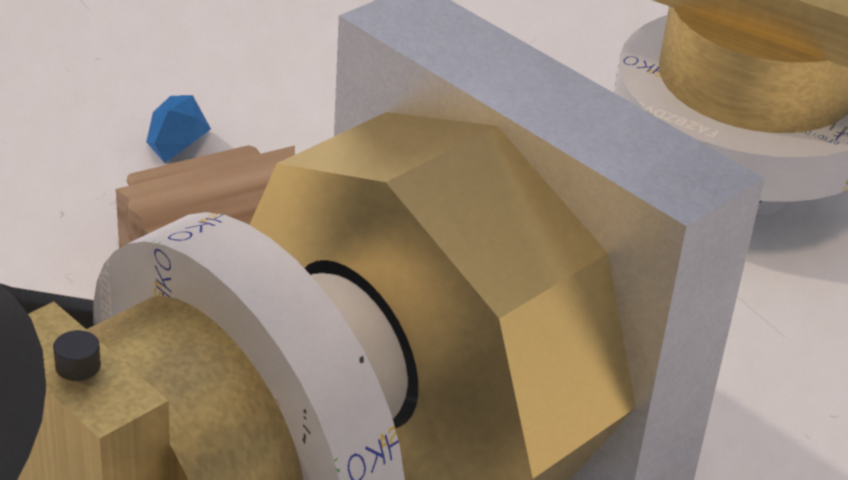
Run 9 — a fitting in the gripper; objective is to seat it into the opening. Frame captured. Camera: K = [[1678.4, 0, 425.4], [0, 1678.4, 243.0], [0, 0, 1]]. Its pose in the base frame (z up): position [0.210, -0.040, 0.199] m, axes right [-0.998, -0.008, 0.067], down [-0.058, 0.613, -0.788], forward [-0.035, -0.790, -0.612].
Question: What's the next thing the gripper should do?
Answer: It's lined up and straight, so push it straight in.

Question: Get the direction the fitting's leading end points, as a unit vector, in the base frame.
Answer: [-0.71, -0.70, 0.00]

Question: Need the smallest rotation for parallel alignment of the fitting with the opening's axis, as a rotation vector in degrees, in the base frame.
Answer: [0, 0, 0]
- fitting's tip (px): (353, 346)
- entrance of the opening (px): (353, 345)
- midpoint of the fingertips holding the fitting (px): (230, 431)
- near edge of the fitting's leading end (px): (390, 324)
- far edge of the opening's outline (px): (313, 368)
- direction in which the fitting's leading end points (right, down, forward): [0.72, -0.39, 0.58]
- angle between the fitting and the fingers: 35.5 degrees
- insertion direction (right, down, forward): [0.72, -0.39, 0.58]
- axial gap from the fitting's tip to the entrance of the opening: 0.1 mm
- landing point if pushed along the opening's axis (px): (353, 345)
